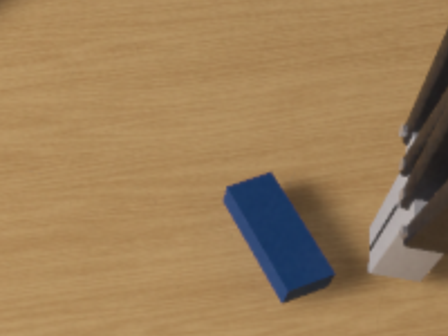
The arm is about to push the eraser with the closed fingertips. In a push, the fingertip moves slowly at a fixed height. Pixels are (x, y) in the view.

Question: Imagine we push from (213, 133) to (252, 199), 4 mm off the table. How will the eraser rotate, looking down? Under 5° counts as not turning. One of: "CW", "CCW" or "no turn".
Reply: no turn
